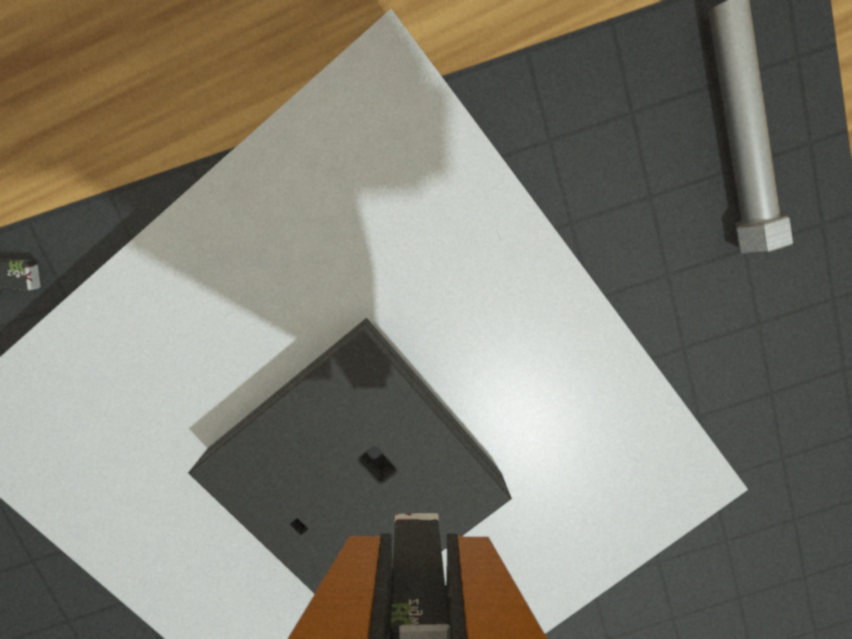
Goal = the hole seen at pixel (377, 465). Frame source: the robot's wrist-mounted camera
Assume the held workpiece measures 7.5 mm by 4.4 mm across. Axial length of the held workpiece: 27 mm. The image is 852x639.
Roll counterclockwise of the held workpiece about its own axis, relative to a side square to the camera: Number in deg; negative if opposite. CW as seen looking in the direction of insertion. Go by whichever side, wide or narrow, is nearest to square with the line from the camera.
-1
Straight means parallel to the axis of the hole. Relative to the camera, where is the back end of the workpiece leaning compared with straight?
Toward the camera
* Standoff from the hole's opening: 32.1 mm
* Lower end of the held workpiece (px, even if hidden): (416, 523)
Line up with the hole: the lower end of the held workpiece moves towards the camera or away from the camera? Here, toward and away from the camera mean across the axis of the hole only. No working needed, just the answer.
Away
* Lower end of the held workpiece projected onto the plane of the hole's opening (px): (411, 440)
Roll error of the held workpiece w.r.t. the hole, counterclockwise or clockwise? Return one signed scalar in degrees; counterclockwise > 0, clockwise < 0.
51
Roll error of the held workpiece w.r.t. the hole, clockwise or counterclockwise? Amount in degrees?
Counterclockwise, 51 degrees
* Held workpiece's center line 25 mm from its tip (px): (419, 632)
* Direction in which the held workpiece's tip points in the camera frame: [-0.03, -0.14, 0.99]
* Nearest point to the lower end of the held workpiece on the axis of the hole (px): (370, 556)
